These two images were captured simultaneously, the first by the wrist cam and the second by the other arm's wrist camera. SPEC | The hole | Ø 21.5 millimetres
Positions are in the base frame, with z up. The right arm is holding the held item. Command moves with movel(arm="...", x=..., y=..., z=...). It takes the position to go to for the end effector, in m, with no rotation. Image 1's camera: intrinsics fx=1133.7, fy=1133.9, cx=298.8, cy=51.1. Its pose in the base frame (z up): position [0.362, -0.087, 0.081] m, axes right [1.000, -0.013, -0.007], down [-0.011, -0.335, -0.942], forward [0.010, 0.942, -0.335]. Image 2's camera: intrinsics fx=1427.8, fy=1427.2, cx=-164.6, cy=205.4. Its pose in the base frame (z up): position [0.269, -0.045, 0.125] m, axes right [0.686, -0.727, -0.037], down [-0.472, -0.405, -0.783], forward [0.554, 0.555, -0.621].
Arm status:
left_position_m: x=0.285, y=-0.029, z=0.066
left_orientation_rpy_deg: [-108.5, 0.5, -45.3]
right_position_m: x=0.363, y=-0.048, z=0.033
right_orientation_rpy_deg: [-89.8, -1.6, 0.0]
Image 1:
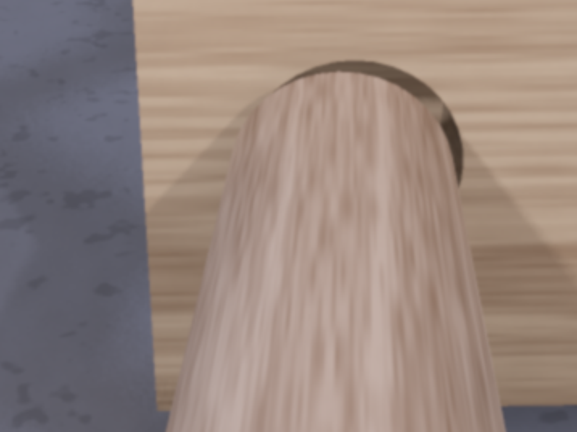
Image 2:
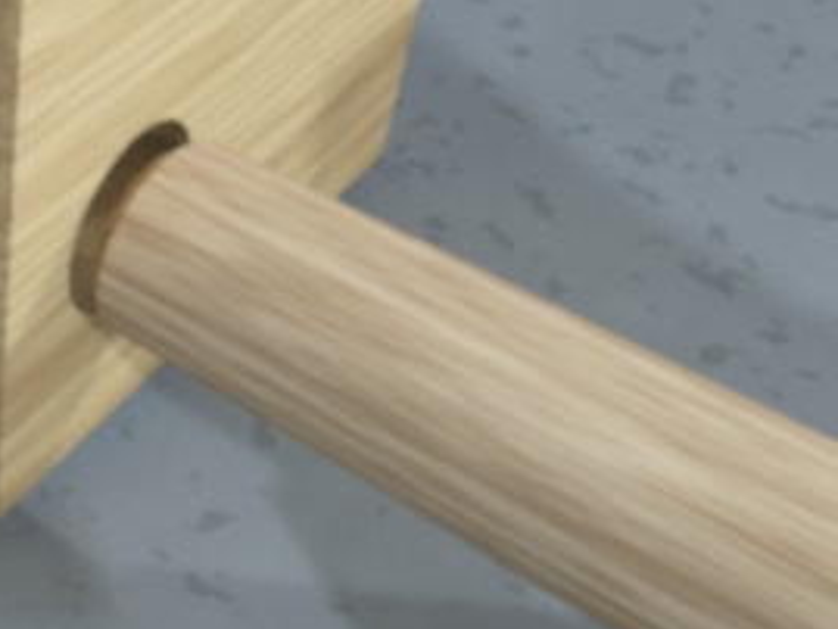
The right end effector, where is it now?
x=0.363, y=-0.048, z=0.033
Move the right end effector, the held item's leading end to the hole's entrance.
movel(arm="right", x=0.364, y=-0.045, z=0.032)
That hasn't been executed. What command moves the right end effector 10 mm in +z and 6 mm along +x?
movel(arm="right", x=0.369, y=-0.048, z=0.043)
